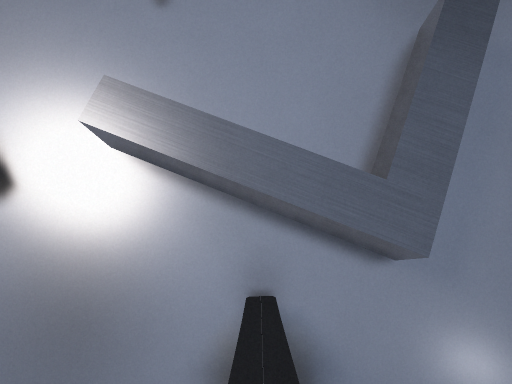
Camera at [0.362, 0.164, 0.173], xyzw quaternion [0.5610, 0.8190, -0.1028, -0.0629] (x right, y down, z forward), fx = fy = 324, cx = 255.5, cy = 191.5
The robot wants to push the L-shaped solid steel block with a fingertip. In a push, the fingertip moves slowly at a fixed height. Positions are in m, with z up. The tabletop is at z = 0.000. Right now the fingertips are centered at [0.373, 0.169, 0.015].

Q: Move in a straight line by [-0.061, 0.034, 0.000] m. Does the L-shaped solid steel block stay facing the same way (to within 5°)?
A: No.

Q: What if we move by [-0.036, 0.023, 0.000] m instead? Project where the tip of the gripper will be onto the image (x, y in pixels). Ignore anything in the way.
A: [331, 244]
